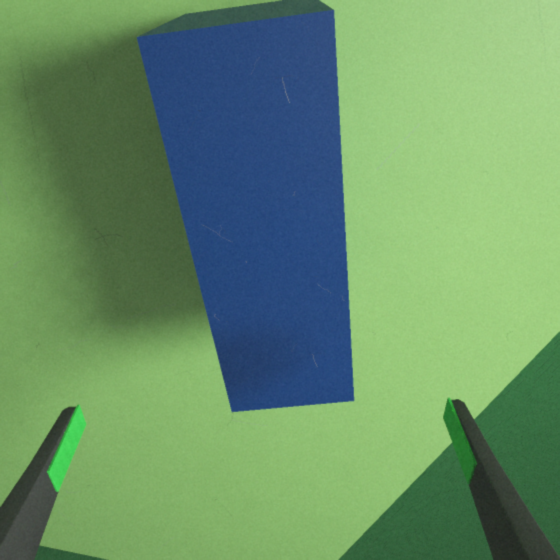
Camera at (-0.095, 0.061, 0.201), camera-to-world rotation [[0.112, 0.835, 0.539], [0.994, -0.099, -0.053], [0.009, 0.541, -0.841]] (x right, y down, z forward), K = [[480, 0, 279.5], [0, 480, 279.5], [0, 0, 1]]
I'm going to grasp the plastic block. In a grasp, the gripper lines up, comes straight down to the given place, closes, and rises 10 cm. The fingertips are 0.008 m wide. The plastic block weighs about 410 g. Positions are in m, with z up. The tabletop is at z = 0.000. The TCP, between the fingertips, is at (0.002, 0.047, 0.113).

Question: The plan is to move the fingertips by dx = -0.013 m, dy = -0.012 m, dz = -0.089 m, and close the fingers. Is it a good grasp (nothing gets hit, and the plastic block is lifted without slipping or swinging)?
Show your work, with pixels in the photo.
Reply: Open fingertips: (117, 225) and (353, 220)
Their height above the table: 0.024 m
Way in: clear.
The fingers overlap it by 0.049 m from their tips.
Width at the pads: 0.047 m
Once gripped, the pads press on it head-on.
Weight: about 410 g
Center of mass: (271, 210), 0.011 m horizontally from the middle of where it's gripped
The pads can hold that.
Answer: Yes.

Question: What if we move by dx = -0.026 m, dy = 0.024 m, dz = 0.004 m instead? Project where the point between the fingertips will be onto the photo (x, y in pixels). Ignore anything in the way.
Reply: (353, 334)

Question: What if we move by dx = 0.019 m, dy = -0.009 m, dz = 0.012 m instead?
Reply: (238, 498)

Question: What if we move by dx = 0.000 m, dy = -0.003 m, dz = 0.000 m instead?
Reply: (254, 411)

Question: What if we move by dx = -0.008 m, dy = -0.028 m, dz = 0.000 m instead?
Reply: (151, 399)

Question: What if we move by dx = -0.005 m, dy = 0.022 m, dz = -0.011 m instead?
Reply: (340, 361)

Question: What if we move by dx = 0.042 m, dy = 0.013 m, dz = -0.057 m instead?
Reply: (311, 371)

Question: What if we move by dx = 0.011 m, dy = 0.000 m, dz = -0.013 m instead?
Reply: (270, 402)

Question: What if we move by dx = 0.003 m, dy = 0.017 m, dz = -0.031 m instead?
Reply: (318, 338)
